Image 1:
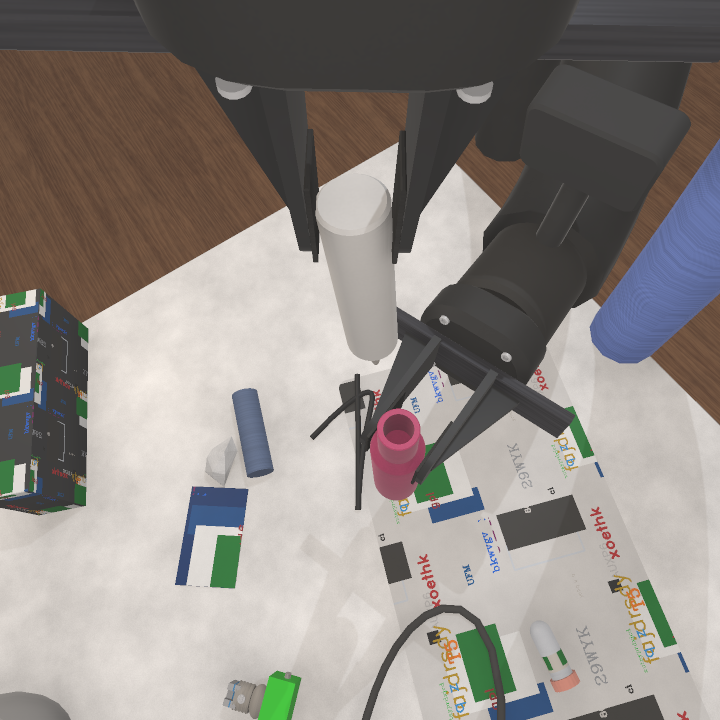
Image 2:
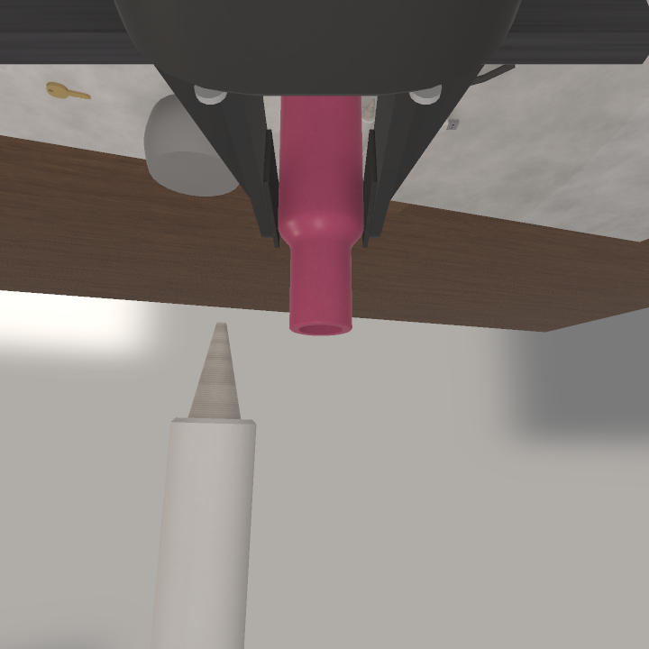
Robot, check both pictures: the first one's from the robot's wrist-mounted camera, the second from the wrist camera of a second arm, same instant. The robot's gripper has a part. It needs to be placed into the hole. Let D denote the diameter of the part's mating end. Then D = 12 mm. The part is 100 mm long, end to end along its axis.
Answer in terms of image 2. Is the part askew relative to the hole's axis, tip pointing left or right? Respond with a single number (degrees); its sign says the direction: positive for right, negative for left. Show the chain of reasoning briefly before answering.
Tip at (221, 323)
50 mm back along its center line: (205, 546)
If it were straight, that would be at (210, 547)
The difference has a component of 6.0 px left
At about 4.68 px/mm, that's 6.0 / 4.68 = 1.3 mm
Its back end leans asin(1.3 / 50) = 1° that way, so its tip points right
Answer: +1

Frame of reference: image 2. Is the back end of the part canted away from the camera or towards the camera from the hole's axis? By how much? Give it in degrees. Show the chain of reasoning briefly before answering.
Tip at (221, 323)
50 mm back along its center line: (205, 546)
If it were straight, that would be at (210, 547)
The difference has a component of 1.4 px away from the camera
At about 1.21 px/mm, that's 1.4 / 1.21 = 1.2 mm
Its back end leans asin(1.2 / 50) = 1° that way, so its tip points towards the camera
Answer: away, 1 deg

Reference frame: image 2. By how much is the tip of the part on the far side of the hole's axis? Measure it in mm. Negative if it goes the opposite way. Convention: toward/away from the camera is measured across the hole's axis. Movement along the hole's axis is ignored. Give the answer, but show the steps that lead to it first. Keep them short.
Image 2: tip at (221, 323), hole at (320, 329)
Image 1: tip at (375, 362), hole at (398, 429)
Let g be the gap along the axis, d the offset away from image 2's camera, and s the offset to the right in image 2
s ≈ -25.4 mm
In image 2 it looks -1.5 mm out along the axis: 0.98 g + 0.21 d + 0.02 s = -1.5
In image 1 it looks 26.8 mm out along the axis: 0.28 g - 0.76 d - 0.59 s = 26.8
Solving: g = 2.1 mm, d = -14.8 mm
Answer: -14.8

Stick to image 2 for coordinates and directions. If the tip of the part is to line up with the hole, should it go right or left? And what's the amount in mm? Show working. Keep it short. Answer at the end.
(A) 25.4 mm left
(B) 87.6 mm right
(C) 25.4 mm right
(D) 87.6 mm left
Tip at (221, 323), hole at (320, 329)
Gap along the axis ≈ 2.1 mm
Pushed straight in, it lands at (221, 314)
Its miss has a component of 98.7 px left
Scale that way ≈ 3.89 px/mm
Offset = 98.7 / 3.89 = 25.4 mm
Answer: C
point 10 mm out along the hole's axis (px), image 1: (399, 421)
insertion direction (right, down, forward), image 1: [0.05, 0.40, 0.91]
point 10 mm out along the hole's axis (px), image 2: (320, 365)
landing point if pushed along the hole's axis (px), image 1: (376, 364)
